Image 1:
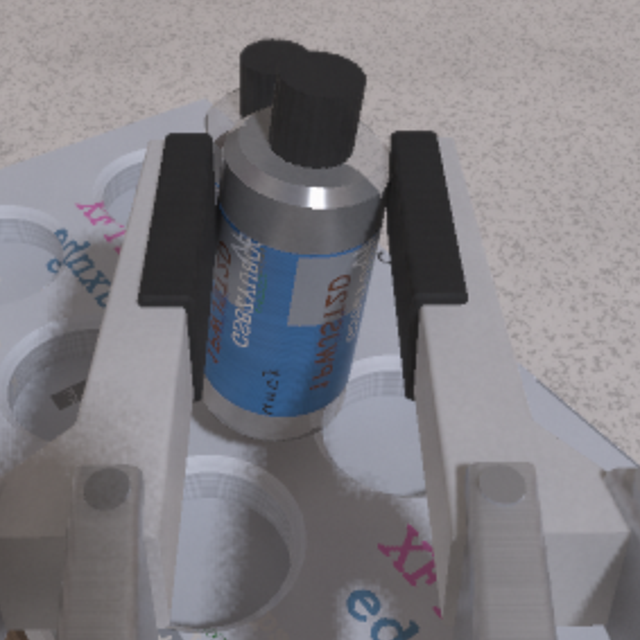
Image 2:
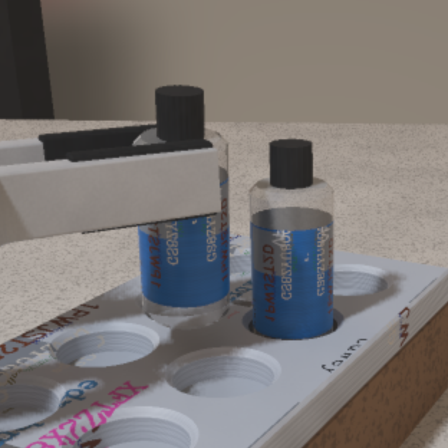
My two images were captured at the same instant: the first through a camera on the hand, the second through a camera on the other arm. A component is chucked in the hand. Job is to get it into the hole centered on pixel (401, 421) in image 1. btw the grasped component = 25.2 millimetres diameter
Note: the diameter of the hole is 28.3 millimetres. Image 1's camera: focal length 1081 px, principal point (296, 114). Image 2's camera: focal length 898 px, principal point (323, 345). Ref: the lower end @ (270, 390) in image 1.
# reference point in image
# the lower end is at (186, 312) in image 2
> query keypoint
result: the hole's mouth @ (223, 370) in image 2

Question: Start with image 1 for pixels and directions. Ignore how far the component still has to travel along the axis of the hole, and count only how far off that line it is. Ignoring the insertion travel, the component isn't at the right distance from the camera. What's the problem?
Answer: It's too close to the camera.
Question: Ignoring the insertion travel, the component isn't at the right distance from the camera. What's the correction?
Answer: Move it farther from the camera.
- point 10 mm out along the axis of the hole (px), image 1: (406, 382)
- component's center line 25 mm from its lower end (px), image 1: (288, 282)
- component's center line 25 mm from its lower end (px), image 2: (184, 232)
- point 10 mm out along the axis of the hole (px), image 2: (221, 337)
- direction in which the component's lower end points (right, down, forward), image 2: [-0.04, 0.88, 0.48]
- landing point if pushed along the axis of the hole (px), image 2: (188, 341)
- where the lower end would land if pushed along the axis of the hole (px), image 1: (269, 426)
